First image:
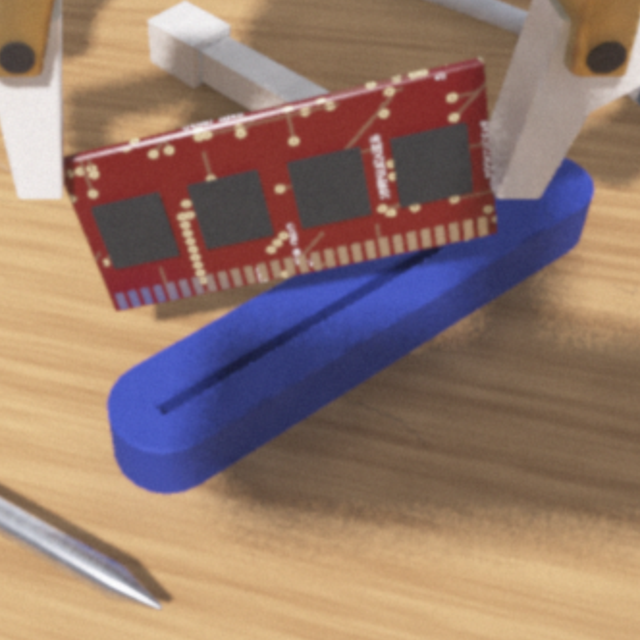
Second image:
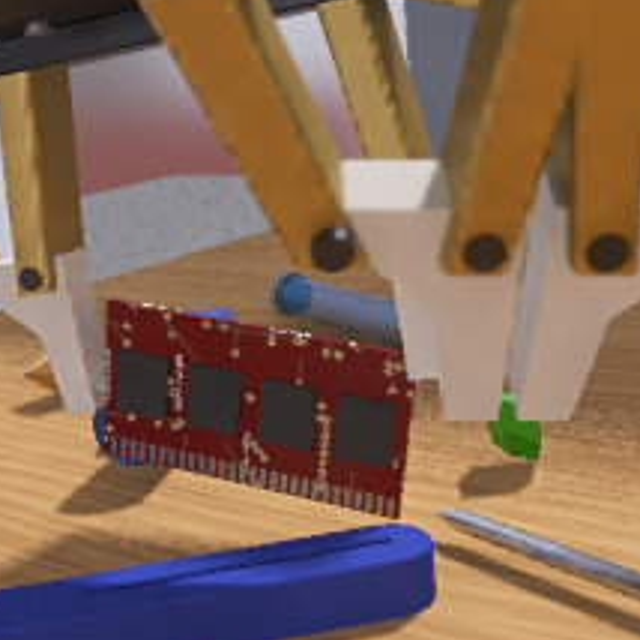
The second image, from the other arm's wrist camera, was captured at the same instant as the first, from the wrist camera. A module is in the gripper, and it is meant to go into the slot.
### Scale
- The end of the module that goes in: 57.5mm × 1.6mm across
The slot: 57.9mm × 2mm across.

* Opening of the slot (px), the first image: (307, 321)
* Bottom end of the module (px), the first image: (299, 271)
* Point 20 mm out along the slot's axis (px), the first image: (311, 233)
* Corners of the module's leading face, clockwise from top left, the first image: (121, 304), (488, 228), (491, 235), (121, 311)
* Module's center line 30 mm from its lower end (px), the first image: (261, 115)
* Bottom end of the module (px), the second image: (247, 483)
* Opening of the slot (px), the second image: (239, 565)
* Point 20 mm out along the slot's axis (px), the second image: (227, 463)
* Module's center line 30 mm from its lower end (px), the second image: (256, 329)
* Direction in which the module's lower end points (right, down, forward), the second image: [-0.06, 0.92, 0.38]
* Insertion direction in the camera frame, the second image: [0.10, 0.96, 0.28]
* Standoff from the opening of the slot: 15.1 mm
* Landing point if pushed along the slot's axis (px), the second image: (255, 559)
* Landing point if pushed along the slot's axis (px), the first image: (296, 336)
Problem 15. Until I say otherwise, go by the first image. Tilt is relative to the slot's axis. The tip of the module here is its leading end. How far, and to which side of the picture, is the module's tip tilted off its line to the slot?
11° to the right
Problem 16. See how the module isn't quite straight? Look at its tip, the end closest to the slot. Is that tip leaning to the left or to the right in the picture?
Right
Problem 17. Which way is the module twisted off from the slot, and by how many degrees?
Clockwise, 31°
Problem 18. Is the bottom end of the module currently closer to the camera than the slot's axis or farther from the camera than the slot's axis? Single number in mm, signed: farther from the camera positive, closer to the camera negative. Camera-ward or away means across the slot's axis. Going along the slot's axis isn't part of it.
-3.2
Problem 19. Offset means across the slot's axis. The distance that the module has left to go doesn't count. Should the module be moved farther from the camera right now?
Yes
